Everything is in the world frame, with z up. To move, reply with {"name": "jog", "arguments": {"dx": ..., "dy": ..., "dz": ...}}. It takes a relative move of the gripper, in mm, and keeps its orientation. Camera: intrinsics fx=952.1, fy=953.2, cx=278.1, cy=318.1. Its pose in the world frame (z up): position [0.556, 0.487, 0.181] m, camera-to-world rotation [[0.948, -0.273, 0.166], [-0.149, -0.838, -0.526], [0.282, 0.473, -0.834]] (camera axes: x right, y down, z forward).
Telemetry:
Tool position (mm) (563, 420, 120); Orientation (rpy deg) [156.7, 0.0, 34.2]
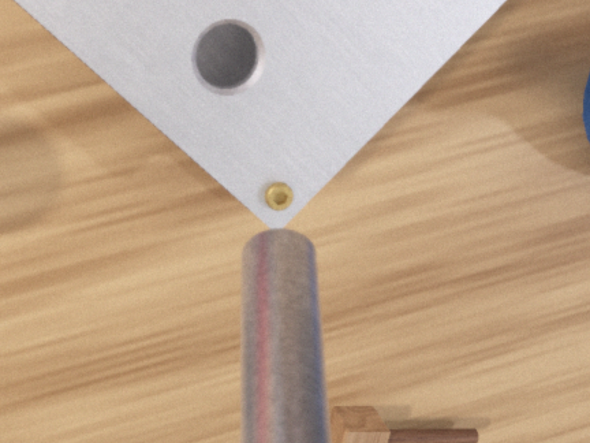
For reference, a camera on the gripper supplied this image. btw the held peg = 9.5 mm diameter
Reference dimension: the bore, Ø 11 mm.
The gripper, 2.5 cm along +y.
{"name": "jog", "arguments": {"dx": 0, "dy": 25, "dz": 0}}

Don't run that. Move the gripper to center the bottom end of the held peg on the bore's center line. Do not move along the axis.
{"name": "jog", "arguments": {"dx": 9, "dy": 10, "dz": 0}}
